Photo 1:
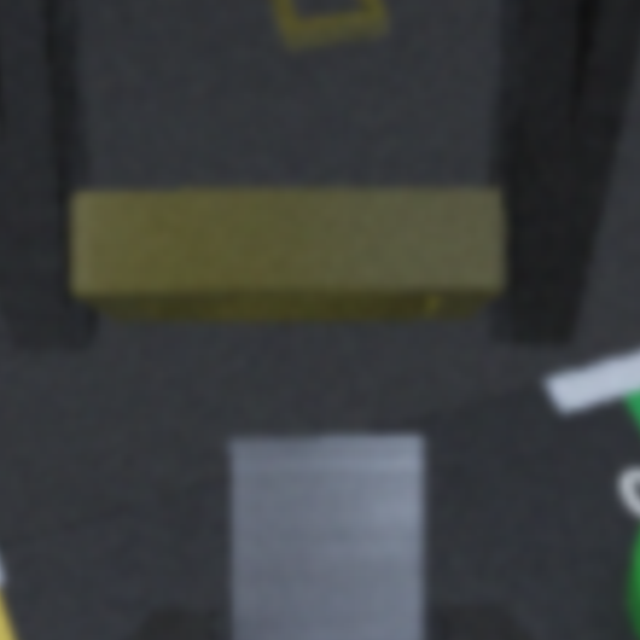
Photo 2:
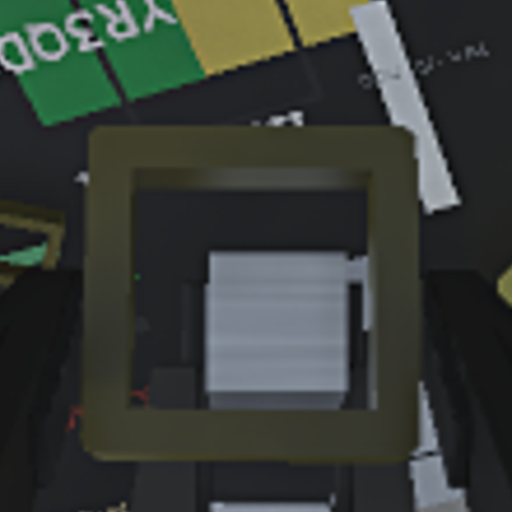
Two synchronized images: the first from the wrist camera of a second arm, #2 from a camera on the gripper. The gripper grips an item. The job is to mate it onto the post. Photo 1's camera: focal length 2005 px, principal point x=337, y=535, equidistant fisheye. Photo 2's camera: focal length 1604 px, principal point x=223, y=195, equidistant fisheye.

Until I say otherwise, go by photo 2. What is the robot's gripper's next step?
It's lined up and straight, so guide it straight on.
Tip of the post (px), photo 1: x=326, y=438
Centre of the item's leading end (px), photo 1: x=291, y=309
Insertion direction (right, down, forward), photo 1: [0.01, 1.00, 0.04]
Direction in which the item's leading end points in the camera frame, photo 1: [0.01, 1.00, 0.04]
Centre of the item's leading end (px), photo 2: x=251, y=301
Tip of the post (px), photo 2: x=277, y=321
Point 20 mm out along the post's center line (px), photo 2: x=281, y=277
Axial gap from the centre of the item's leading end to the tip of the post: 9 mm
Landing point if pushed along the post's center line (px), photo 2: x=251, y=319
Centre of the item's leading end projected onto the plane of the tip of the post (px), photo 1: x=292, y=439
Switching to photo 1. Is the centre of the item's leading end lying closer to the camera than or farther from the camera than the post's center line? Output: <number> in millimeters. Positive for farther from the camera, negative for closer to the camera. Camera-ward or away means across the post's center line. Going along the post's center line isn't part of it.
0
